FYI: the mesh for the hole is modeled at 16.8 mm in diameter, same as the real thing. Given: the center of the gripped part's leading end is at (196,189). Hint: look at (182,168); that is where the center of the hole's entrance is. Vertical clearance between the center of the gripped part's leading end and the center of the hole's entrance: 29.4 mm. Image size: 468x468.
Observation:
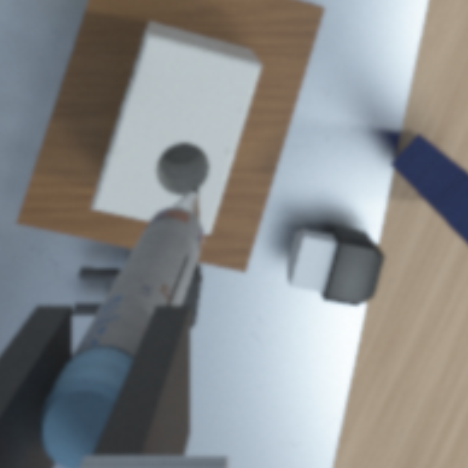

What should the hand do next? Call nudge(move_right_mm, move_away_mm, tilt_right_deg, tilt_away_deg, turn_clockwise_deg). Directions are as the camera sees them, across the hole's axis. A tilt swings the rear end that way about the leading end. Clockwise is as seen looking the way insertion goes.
nudge(-3.5, 3.3, 12, 1, 0)

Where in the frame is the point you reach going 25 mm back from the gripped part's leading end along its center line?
(179,226)

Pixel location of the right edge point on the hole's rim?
(209,165)

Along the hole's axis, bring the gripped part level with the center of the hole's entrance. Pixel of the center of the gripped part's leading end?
(193,156)

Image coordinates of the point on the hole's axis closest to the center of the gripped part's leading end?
(184,203)
